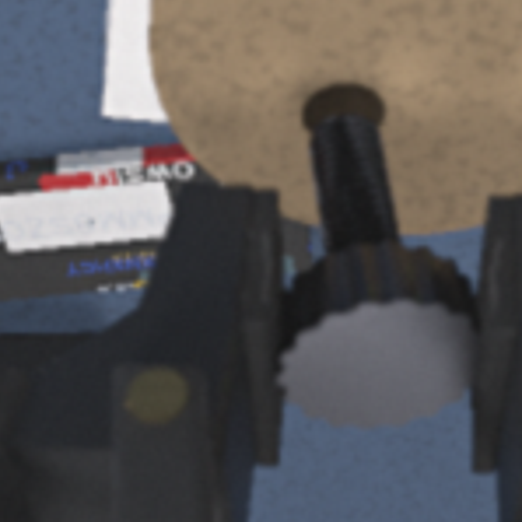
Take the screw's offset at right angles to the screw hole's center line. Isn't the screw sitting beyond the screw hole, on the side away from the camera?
Yes

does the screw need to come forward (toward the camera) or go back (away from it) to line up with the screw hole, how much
forward, 2.6 mm

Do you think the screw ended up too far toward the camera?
No

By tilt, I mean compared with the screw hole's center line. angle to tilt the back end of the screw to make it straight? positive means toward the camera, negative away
-2°

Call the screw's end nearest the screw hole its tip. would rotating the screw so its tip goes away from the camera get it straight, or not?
no

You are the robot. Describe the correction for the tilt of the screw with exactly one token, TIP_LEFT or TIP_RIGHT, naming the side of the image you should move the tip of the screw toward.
TIP_RIGHT
